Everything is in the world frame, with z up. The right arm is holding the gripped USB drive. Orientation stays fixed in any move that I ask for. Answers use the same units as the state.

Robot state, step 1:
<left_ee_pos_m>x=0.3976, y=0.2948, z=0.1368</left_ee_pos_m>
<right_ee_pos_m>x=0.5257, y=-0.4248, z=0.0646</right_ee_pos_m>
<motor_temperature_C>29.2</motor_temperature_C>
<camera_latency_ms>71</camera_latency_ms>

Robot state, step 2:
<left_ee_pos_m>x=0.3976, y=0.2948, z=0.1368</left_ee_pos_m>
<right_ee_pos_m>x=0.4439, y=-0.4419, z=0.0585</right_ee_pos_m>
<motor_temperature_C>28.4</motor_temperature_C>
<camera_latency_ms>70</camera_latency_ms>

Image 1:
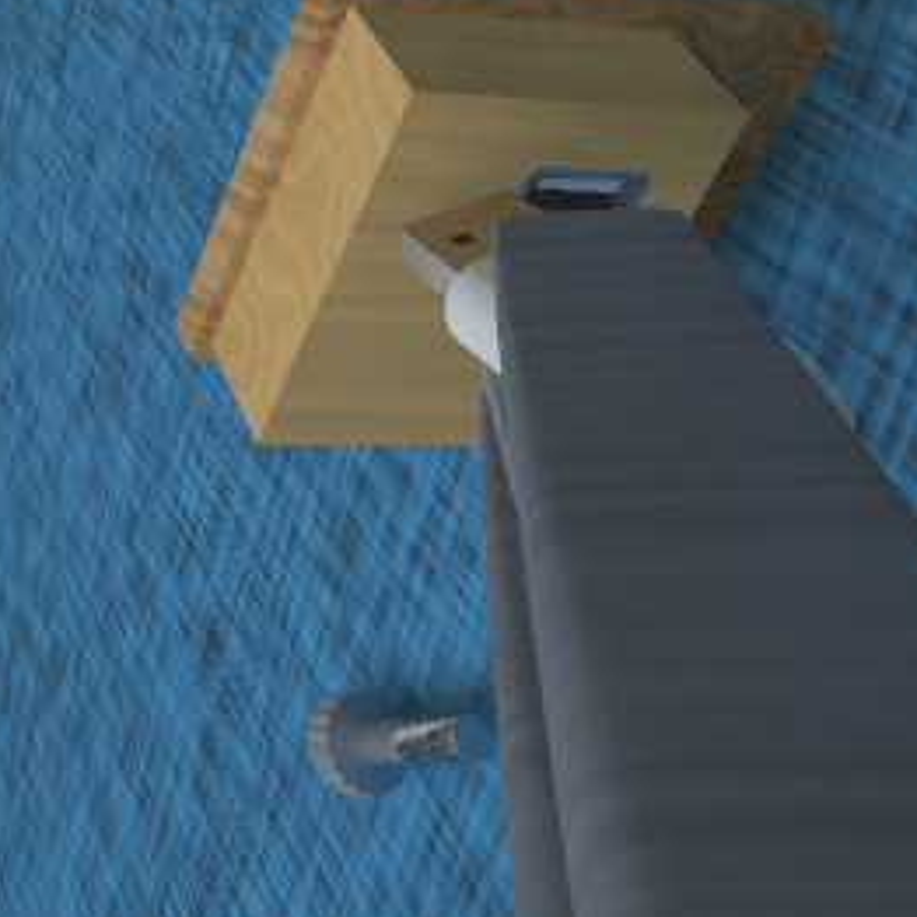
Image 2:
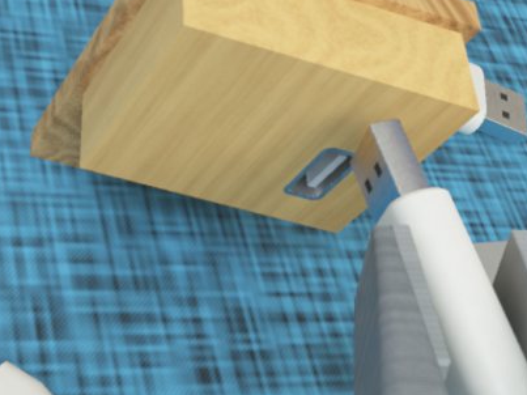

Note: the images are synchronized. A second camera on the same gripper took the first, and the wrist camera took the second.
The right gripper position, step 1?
x=0.5257, y=-0.4248, z=0.0646
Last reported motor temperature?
28.4 C
